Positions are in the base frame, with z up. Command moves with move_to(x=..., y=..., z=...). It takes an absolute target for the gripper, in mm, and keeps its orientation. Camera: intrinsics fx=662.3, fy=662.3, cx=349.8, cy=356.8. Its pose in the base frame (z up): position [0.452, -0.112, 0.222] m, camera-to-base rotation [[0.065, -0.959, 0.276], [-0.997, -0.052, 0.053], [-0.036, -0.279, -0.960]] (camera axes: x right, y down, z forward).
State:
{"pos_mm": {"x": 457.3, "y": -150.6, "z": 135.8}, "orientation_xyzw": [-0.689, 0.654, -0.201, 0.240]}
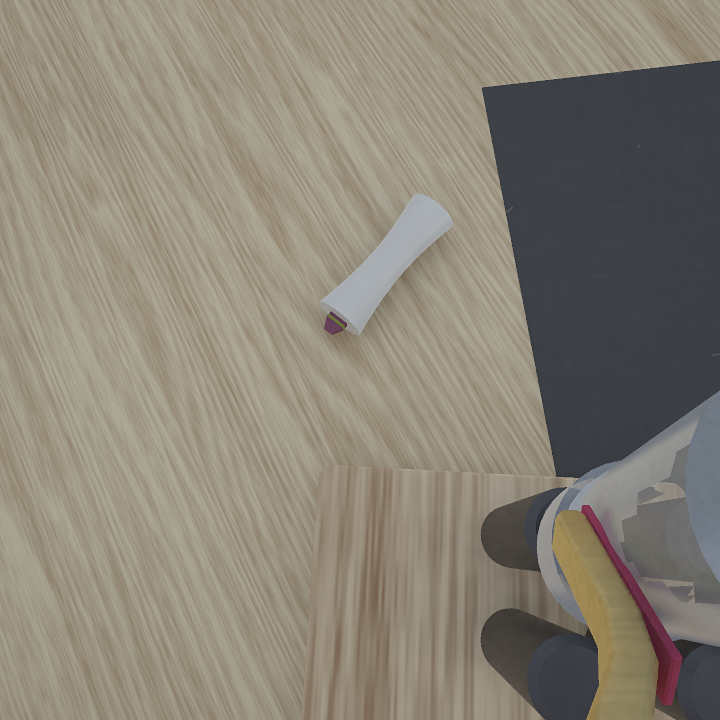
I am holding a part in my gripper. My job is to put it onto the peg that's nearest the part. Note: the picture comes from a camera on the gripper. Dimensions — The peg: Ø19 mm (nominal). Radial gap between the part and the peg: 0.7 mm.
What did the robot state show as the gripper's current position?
{"x": 457.3, "y": -150.6, "z": 135.8}
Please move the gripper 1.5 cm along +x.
move_to(x=472.3, y=-150.6, z=135.8)
